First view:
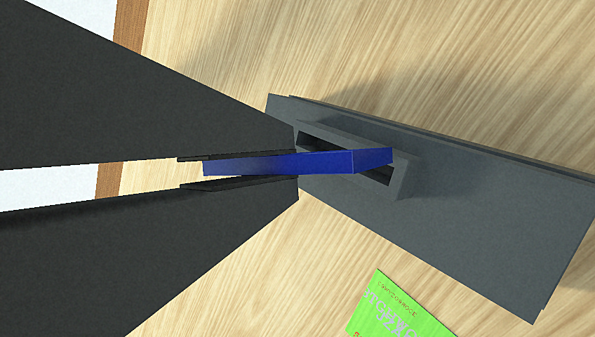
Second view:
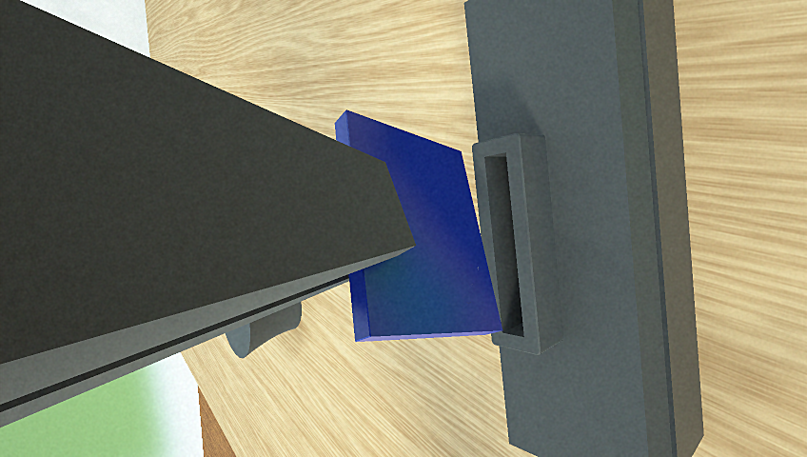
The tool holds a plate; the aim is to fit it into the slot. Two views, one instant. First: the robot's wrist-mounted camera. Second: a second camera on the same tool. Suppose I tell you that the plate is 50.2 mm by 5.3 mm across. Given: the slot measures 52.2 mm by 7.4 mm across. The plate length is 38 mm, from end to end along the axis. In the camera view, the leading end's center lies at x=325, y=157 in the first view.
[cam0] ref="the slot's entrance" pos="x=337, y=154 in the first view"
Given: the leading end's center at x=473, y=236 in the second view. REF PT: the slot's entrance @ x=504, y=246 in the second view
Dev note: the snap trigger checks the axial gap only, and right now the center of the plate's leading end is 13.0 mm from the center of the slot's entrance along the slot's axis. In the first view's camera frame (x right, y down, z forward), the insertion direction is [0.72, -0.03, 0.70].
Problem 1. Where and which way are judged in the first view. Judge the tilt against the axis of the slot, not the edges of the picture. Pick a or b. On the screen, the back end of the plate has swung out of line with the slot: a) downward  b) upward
a
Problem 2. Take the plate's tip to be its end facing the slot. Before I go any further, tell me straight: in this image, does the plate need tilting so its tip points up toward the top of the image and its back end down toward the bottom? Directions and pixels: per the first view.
No
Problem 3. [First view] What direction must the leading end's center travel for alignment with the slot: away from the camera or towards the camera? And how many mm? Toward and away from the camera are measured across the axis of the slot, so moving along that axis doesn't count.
away, 4.4 mm
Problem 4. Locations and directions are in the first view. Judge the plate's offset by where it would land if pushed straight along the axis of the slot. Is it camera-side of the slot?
Yes.
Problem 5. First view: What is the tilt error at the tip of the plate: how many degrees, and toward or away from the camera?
15° away from the camera
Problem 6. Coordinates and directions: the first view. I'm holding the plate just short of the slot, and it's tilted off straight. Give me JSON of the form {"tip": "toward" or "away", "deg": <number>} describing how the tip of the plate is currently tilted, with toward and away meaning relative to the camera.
{"tip": "away", "deg": 15}
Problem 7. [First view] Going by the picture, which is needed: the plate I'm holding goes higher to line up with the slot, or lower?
higher
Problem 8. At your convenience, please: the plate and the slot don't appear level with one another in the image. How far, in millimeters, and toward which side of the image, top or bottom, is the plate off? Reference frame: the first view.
Toward the bottom, 1.3 mm
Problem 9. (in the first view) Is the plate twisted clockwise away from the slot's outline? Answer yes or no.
No
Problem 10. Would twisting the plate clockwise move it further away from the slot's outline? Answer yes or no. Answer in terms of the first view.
No
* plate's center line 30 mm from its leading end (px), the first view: x=281, y=163
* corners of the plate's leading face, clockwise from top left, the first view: x=272, y=154, x=392, y=147, x=393, y=162, x=273, y=166
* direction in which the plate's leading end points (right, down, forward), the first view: [0.52, -0.09, 0.85]
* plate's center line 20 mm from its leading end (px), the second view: x=415, y=226
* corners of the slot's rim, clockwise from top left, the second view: x=484, y=156, x=506, y=152, x=524, y=337, x=502, y=332
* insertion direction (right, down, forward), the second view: [0.75, -0.13, 0.65]
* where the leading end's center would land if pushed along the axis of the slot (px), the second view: x=502, y=230
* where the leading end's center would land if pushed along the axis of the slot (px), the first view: x=346, y=157
